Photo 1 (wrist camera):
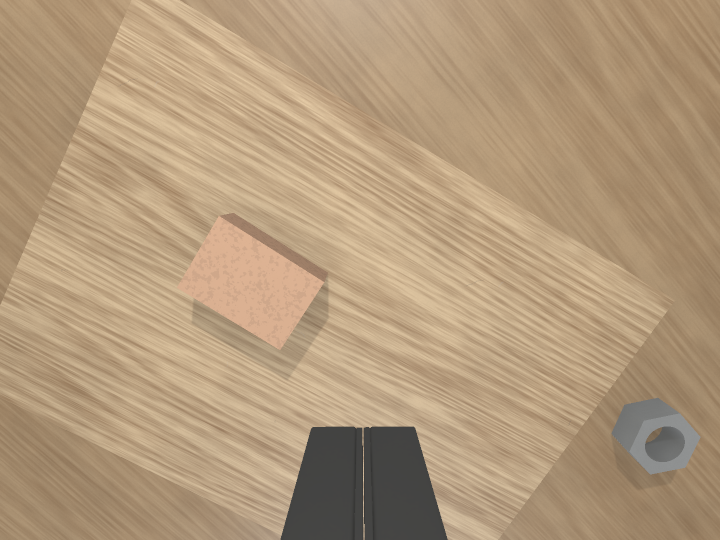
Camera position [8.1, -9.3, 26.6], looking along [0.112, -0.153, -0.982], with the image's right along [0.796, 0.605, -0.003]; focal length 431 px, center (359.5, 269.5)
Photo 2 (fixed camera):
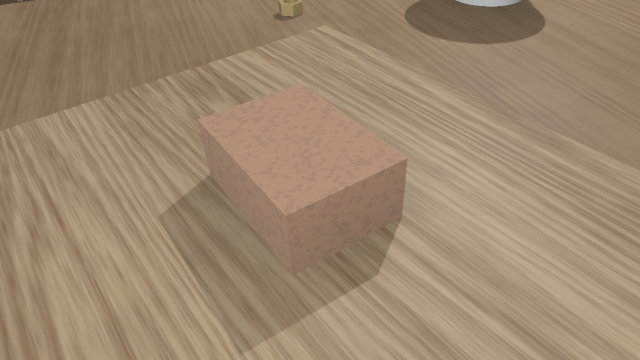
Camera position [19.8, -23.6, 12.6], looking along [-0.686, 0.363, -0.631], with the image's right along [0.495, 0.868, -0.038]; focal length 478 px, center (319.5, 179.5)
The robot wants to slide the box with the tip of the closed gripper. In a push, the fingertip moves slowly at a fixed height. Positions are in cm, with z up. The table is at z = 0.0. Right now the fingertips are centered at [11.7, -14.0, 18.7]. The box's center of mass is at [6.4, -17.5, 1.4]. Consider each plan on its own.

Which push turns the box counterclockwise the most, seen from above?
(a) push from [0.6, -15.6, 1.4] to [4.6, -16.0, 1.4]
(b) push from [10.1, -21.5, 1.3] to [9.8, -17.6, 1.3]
(b)

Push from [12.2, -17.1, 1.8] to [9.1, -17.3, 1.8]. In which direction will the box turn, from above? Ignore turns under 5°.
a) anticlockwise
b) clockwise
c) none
c

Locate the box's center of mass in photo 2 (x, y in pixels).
[297, 167]

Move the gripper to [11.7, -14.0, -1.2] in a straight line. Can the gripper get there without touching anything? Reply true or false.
false

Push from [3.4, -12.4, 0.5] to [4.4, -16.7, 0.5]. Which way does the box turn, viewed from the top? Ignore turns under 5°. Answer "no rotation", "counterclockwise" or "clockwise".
counterclockwise

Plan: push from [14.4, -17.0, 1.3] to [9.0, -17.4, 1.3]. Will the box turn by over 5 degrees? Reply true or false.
false

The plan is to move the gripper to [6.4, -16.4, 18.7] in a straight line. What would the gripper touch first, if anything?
Nothing

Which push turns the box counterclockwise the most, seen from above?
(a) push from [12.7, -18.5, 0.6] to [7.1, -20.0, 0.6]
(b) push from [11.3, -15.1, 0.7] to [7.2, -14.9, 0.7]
(b)

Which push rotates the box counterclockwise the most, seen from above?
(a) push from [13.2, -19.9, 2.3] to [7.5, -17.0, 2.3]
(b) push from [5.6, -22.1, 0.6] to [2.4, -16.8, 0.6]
(a)
